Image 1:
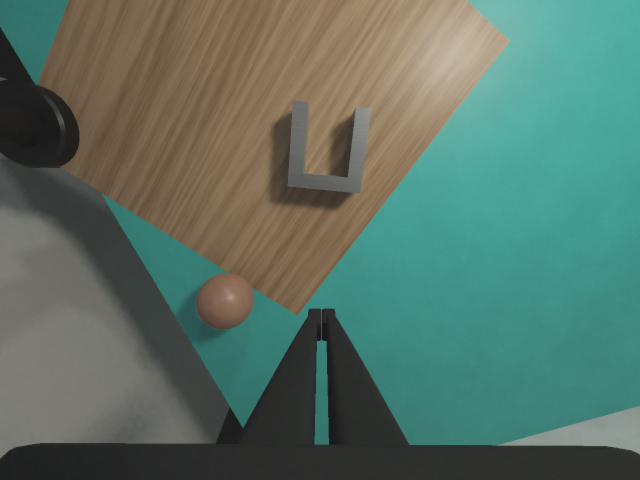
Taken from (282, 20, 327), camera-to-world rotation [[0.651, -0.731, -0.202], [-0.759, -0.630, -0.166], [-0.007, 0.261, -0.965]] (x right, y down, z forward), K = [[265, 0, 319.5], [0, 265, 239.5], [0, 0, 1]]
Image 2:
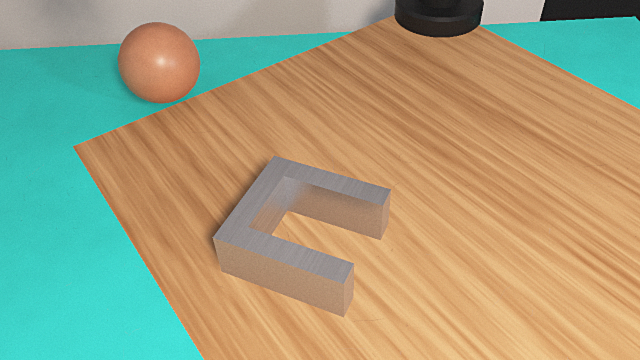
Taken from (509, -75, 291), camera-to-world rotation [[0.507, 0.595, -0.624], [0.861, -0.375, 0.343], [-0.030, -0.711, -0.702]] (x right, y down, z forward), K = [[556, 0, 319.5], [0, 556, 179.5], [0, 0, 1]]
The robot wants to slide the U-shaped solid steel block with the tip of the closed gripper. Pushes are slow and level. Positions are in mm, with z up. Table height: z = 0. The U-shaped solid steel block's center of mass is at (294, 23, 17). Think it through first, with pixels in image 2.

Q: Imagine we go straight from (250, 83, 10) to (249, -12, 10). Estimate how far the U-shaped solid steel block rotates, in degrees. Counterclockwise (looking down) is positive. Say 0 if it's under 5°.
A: Center of mass: (295, 226)
Path: (338, 161) to (218, 211)
Looking along the push, its line passes 45 mm right of the center of mass.
Pushing on the right turns it counterclockwise.
Answer: 38
